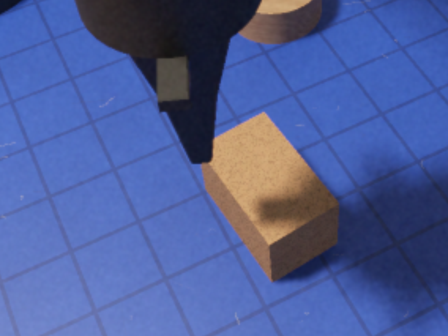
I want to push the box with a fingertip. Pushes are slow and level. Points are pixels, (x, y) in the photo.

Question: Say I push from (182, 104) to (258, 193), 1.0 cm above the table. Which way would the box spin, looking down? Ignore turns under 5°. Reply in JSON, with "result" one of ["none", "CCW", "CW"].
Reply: {"result": "none"}
